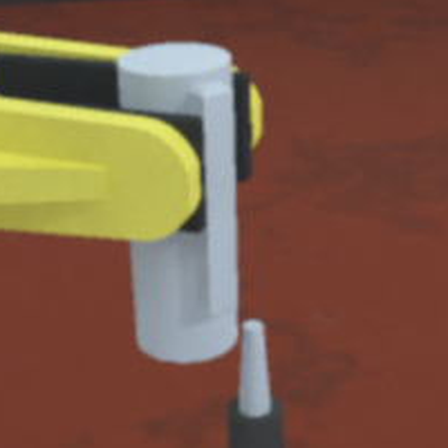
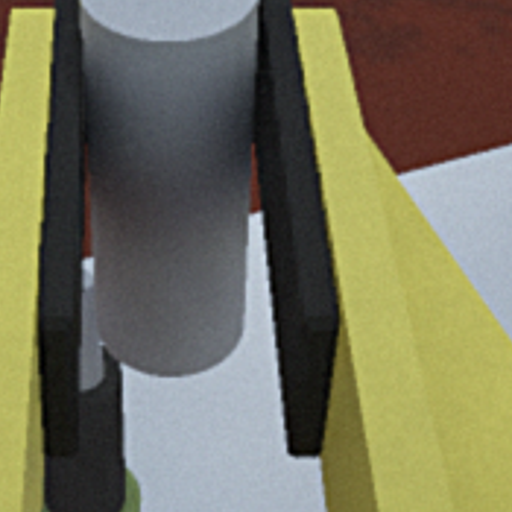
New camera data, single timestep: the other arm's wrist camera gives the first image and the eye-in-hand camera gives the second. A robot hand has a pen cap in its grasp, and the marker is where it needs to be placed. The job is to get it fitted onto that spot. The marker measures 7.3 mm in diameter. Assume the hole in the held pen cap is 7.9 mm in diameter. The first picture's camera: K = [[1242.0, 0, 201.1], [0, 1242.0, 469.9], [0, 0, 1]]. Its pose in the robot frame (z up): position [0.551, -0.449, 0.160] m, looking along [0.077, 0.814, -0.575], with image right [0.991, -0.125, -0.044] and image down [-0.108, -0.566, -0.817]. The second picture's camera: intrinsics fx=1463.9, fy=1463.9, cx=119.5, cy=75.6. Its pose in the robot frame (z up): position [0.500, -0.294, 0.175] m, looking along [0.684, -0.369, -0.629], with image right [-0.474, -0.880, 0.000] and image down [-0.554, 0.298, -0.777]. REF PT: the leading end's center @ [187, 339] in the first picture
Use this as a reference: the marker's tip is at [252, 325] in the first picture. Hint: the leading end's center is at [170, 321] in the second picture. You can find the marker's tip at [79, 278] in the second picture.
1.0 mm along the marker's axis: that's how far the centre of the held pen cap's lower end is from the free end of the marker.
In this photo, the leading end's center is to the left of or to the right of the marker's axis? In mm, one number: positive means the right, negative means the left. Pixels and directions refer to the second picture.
+6.8

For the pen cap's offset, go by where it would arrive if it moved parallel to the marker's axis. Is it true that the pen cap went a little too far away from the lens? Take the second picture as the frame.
No

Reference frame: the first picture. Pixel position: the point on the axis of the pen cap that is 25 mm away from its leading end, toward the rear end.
[176, 110]

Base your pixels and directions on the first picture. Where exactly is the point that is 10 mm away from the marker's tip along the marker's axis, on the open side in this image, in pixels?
[250, 242]

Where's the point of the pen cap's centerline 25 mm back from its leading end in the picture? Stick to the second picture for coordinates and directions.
[169, 51]

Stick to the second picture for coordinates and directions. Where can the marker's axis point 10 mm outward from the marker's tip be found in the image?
[77, 182]

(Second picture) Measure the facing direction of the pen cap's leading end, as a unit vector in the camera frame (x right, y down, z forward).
[0.03, 0.78, 0.63]

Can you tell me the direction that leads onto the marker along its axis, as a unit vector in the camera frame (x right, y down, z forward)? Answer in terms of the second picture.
[0.00, 0.78, 0.63]

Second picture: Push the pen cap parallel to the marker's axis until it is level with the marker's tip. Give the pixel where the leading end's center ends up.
[170, 330]

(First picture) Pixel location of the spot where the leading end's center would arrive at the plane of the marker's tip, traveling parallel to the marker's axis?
[187, 347]

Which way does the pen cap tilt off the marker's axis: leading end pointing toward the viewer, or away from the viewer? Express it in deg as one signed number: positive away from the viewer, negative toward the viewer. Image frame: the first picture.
-1
